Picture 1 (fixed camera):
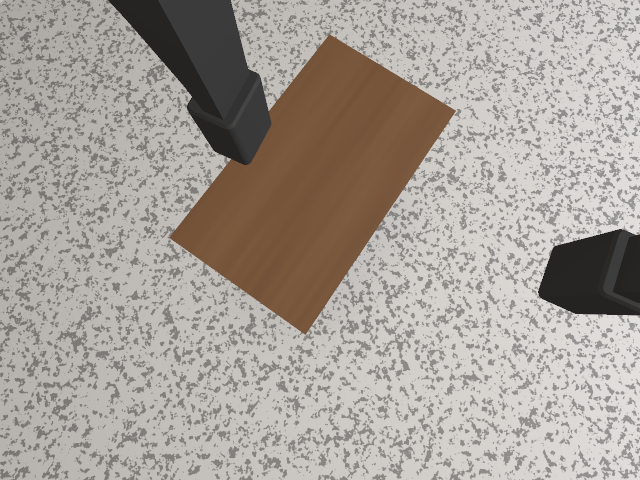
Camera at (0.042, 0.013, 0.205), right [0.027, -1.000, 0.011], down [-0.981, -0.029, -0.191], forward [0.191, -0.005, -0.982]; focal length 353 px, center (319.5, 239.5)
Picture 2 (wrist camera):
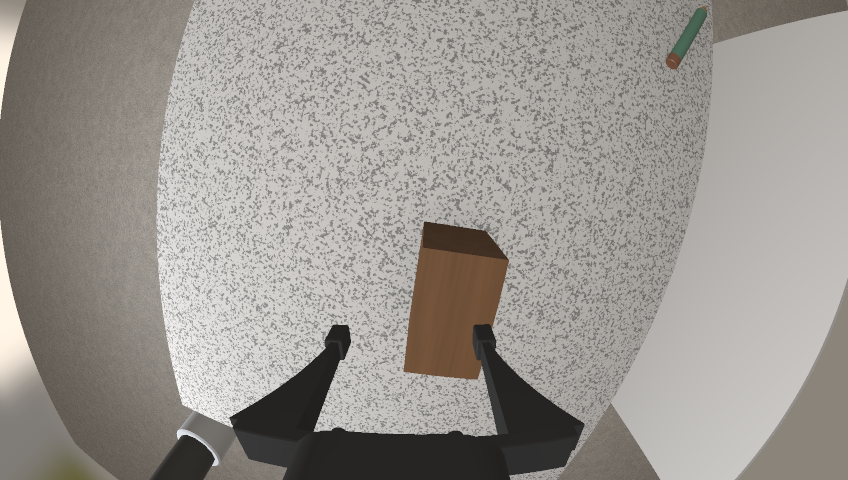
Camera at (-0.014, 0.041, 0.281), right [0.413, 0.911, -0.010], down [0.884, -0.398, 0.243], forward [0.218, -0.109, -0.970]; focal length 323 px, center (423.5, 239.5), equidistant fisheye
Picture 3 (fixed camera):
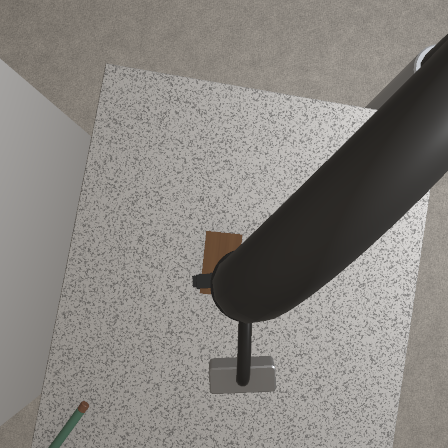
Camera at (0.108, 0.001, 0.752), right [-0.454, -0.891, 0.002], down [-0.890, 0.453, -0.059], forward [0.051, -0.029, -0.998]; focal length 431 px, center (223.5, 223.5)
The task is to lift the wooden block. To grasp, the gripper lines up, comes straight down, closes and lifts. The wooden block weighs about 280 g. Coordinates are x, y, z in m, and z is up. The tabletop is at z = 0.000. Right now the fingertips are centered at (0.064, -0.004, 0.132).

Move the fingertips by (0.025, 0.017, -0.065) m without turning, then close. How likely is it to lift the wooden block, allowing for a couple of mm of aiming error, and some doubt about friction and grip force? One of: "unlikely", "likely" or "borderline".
likely

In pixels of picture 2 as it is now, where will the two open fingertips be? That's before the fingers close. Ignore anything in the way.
(405, 308) and (494, 306)

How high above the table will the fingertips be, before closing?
0.067 m

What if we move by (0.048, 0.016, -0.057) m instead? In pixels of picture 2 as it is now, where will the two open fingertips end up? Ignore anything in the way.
(416, 339) and (504, 336)

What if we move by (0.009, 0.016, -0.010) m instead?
(385, 329) and (501, 327)

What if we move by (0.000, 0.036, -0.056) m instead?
(413, 274) and (509, 272)

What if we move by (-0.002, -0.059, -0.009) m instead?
(275, 350) and (375, 357)

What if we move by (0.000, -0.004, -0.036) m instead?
(356, 308) and (459, 307)

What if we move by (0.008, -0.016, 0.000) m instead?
(334, 354) and (451, 355)

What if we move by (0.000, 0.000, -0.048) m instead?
(365, 298) and (463, 297)

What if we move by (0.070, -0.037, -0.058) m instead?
(369, 380) and (451, 380)
